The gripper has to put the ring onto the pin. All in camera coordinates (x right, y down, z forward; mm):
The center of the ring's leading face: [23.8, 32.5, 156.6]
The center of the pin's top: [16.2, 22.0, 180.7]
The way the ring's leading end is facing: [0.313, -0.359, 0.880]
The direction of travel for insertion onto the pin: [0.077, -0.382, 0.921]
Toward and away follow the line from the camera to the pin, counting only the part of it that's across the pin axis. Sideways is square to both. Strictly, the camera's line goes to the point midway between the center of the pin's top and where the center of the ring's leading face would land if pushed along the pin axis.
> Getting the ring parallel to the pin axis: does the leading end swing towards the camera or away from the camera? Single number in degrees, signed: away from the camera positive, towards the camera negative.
-2
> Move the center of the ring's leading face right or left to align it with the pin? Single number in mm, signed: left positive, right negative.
+9.6
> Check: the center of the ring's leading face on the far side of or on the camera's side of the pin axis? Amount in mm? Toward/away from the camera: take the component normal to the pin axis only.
far side, 1.4 mm
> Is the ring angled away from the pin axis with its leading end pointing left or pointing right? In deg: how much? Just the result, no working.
right, 14°
